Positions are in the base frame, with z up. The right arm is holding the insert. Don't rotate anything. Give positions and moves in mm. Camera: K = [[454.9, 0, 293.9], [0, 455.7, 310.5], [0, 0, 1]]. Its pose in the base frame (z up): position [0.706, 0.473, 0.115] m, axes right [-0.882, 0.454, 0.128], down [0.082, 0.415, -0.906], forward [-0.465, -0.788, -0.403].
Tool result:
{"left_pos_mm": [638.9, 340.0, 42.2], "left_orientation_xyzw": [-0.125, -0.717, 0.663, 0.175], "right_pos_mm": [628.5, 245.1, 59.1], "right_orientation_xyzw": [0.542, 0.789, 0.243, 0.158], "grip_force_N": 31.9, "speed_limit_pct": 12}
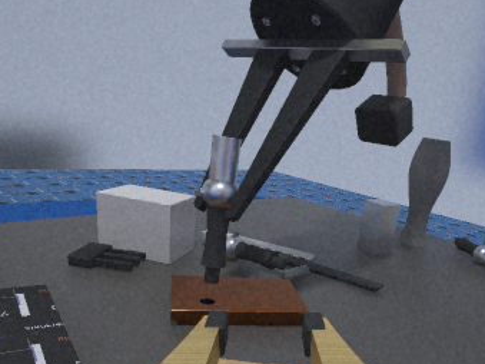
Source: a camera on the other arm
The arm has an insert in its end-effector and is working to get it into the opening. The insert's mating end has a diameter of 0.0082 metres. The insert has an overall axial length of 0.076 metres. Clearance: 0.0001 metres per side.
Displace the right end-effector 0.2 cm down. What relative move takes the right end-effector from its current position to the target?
[0.0, 0.0, -2.0]
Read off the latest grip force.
31.9 N
